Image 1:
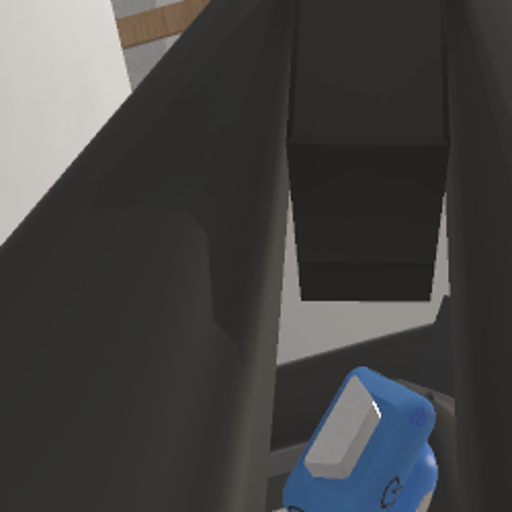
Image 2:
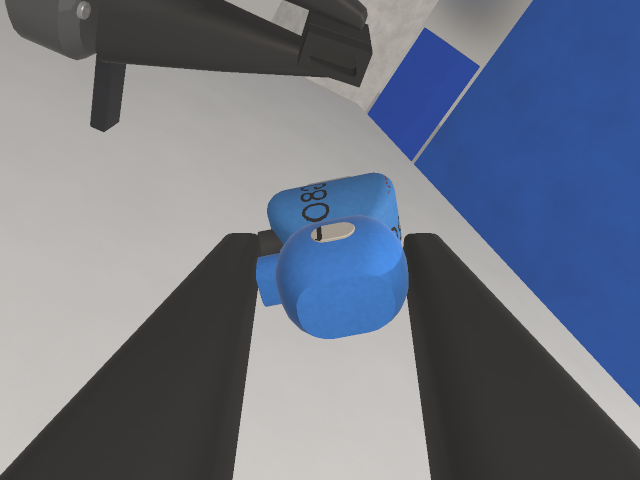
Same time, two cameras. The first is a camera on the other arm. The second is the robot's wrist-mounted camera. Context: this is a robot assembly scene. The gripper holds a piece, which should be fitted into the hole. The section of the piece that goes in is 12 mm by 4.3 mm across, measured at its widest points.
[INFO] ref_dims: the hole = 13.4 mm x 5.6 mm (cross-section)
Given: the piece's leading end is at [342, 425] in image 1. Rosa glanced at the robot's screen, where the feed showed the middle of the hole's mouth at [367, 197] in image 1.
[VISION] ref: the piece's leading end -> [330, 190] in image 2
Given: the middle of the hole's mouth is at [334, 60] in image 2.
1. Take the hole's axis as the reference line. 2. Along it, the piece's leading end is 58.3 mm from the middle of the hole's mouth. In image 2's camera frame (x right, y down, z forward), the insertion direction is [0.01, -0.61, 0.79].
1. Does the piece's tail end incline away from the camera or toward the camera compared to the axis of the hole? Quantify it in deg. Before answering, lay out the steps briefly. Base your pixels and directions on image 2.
If it were straight, the piece would be seen about 33° from end-on
It's seen about 24° from end-on
Its tail end leans 33 - 24 = 9° toward the camera, so its tip points away from the camera
=> toward, 9°
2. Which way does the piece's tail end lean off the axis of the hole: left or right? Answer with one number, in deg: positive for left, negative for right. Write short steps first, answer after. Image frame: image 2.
Tip at [330, 190]
30 mm back along its center line: [342, 278]
If it were straight, that would be at [330, 305]
The difference has a component of 11.8 px right
At about 7.15 px/mm, that's 11.8 / 7.15 = 1.7 mm
Its tail end leans asin(1.7 / 30) = 3° that way, so its tip points left
=> -3
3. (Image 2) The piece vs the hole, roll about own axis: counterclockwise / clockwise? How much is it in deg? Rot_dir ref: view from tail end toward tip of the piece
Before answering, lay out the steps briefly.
Across its tip, its midline runs from [301, 195] to [361, 184]
Matched to the hole, that would run from [301, 181] to [359, 198]
So it's rolled about 29° counterclockwise
=> counterclockwise, 29°
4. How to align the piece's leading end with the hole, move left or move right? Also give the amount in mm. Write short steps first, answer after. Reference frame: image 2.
Tip at [330, 190], hole at [334, 60]
Gap along the axis ≈ 58.3 mm
Pushed straight in, it lands at [331, 69]
Its miss has a component of 3.3 px left
Scale that way ≈ 3.81 px/mm
Offset = 3.3 / 3.81 = 0.9 mm
=> right, 0.9 mm
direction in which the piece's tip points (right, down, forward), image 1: [-0.15, -0.59, -0.79]
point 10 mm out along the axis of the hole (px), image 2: [334, 75]
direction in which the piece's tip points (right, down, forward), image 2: [-0.04, -0.48, 0.88]
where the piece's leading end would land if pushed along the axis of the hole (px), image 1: [335, 197]
